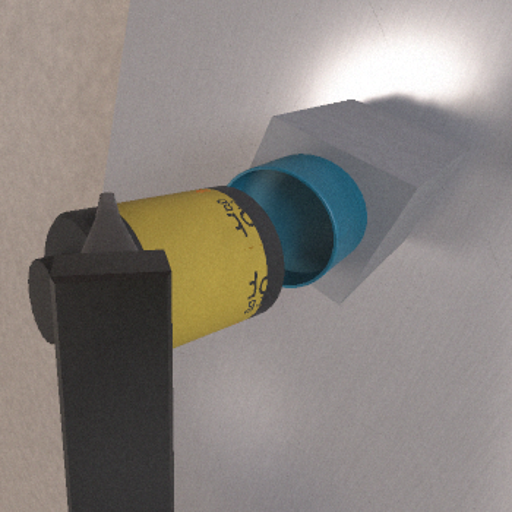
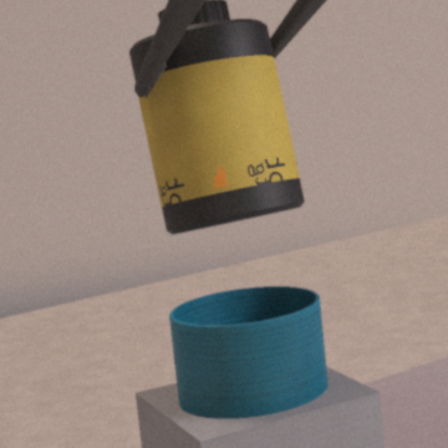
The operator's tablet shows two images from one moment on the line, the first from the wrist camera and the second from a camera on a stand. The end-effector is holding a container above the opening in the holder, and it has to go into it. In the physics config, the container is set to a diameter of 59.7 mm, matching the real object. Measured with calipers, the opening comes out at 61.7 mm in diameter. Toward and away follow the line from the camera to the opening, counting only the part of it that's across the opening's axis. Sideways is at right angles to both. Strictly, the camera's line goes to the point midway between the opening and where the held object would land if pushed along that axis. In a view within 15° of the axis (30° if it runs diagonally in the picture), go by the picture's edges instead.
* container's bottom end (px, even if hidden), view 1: (232, 249)
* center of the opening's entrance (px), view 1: (271, 227)
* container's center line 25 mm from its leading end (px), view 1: (190, 260)
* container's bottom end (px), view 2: (237, 220)
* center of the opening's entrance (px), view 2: (245, 304)
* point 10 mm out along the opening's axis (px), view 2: (242, 282)
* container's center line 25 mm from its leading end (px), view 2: (225, 163)
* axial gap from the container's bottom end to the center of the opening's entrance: 37 mm
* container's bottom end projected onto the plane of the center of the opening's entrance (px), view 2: (246, 304)
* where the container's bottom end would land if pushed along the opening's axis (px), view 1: (271, 227)
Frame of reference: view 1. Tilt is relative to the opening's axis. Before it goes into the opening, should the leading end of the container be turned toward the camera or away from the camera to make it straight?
away
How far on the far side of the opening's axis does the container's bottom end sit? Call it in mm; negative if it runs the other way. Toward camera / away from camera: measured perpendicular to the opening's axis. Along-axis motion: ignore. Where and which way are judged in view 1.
0
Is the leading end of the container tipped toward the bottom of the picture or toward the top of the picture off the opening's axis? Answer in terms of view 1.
down
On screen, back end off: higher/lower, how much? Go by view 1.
Higher, 9.6°
